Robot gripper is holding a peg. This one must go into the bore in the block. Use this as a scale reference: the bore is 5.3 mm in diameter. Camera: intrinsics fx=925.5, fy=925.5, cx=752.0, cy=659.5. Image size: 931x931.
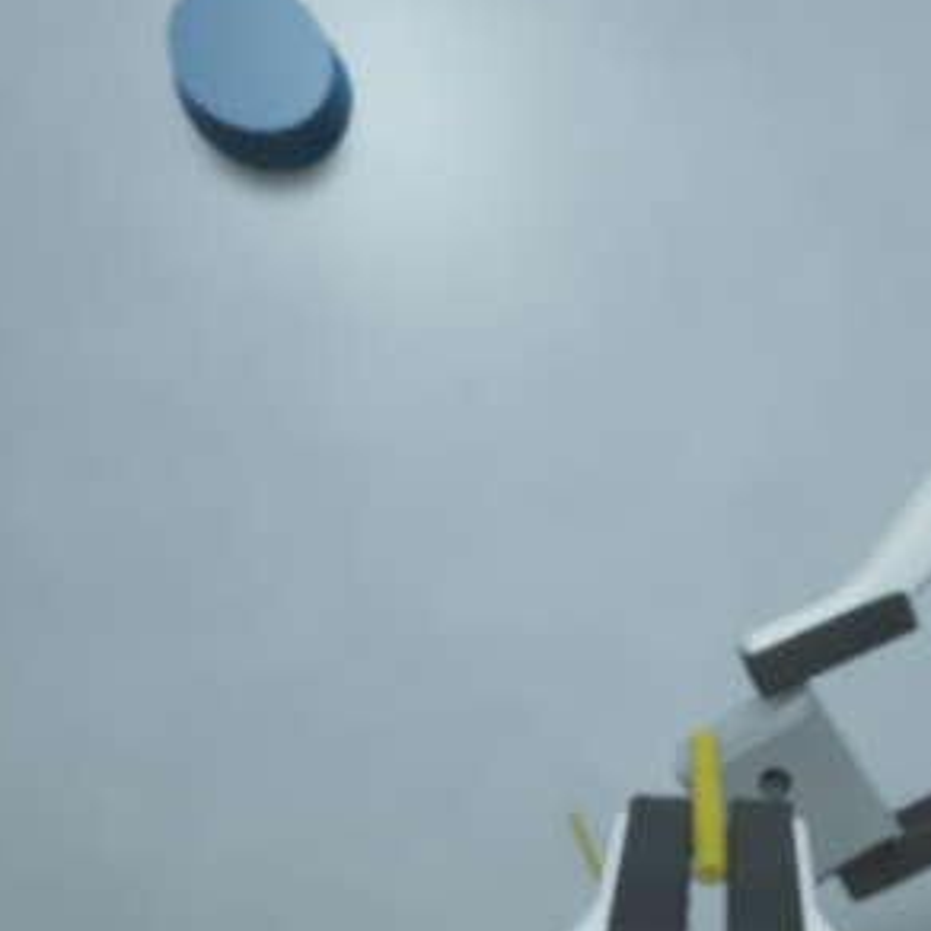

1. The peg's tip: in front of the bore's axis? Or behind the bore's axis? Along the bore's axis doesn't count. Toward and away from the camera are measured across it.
in front
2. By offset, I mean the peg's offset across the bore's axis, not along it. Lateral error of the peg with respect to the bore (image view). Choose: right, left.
Left
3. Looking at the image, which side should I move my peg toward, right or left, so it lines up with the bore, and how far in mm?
Right, 10.5 mm
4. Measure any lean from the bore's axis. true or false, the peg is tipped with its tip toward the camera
true
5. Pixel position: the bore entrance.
[775, 784]
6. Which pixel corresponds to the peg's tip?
[703, 740]
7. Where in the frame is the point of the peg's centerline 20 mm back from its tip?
[707, 810]
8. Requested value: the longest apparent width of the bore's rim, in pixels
34
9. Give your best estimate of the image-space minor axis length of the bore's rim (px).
31
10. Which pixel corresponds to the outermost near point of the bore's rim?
[774, 768]
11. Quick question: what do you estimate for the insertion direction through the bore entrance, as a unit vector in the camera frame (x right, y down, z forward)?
[-0.04, -0.25, 0.97]
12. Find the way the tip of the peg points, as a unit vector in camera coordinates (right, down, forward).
[-0.07, -0.38, 0.92]
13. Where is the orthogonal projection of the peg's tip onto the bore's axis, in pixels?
[777, 796]
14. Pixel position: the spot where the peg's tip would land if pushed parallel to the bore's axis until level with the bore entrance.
[704, 729]
